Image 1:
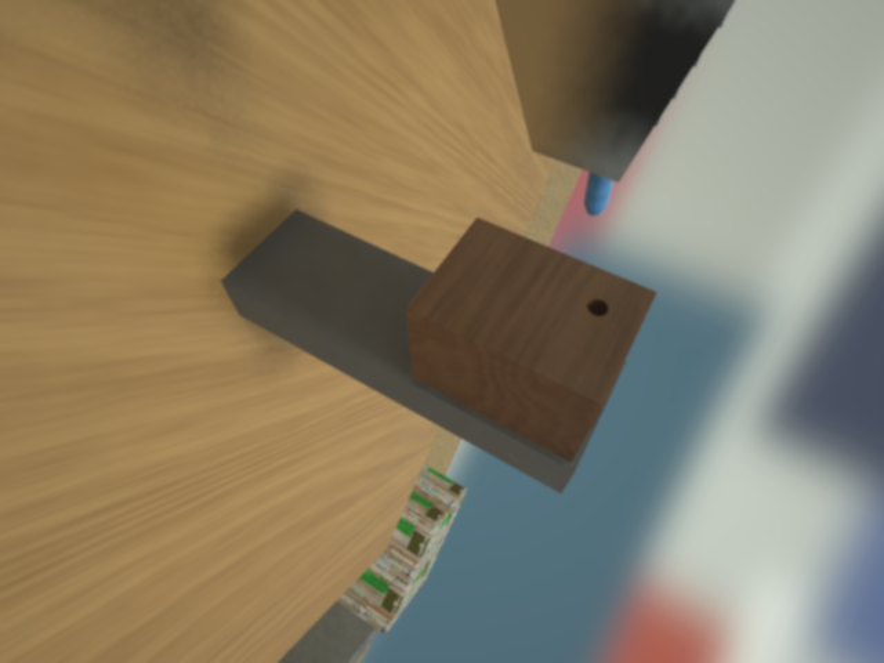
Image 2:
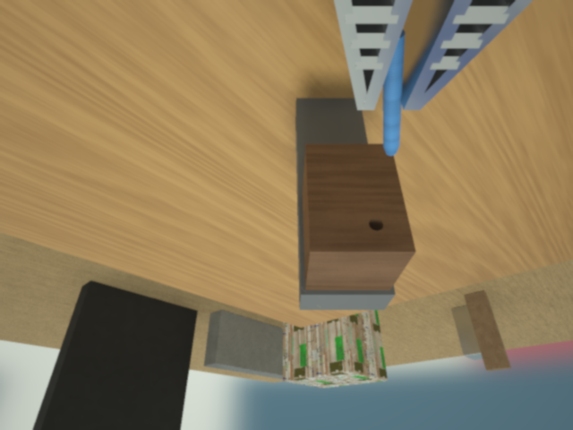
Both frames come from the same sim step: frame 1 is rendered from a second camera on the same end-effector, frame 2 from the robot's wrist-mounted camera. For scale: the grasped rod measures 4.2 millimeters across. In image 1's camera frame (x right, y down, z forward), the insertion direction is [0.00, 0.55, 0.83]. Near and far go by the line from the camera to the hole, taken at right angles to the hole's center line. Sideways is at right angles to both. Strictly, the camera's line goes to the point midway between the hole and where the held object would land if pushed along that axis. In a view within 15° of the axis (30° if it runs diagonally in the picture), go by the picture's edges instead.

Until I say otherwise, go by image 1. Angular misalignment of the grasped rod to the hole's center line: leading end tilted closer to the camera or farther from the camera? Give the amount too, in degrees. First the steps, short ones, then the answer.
If it were straight, the grasped rod would be seen about 48° from end-on
It's seen about 36° from end-on
Its back end leans 48 - 36 = 12° closer to the camera, so its leading end points farther from the camera
Answer: farther, 12°
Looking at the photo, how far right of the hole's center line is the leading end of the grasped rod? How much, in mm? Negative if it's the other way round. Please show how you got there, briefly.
Leading end at (594, 209), hole at (597, 307)
Gap along the axis ≈ 25.6 mm
Pushed straight in, it lands at (566, 295)
Its miss has a component of 33.5 px left
Scale that way ≈ 4.66 px/mm
Offset = 33.5 / 4.66 = 7.2 mm
Answer: -7.2
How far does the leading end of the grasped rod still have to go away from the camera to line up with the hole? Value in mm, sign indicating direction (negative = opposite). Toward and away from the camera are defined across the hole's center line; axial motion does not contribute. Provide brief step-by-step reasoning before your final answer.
Image 1: leading end at (594, 209), hole at (597, 307)
Image 2: leading end at (391, 151), hole at (376, 224)
Let g be the gap along the axis, d the offset away from image 1's camera, and s the offset to the right in image 1
s ≈ -7.2 mm
In image 1 it looks 16.3 mm out along the axis: 0.63 g + 0.77 d + 0.04 s = 16.3
In image 2 it looks -3.5 mm across the axis (right is positive): 0.84 d + 0.55 s = -3.5
Solving: g = 25.7 mm, d = 0.5 mm
Answer: -0.5
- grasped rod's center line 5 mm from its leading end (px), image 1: (597, 192)
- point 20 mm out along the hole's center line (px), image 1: (623, 244)
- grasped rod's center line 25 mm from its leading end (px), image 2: (392, 69)
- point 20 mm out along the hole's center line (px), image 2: (391, 185)
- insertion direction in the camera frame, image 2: [0.00, 0.55, 0.83]
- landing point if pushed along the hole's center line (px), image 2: (371, 206)
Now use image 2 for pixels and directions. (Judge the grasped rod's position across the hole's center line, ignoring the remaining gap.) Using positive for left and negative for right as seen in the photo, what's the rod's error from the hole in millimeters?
+3.4 mm
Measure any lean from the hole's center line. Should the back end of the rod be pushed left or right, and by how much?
Right, 13°
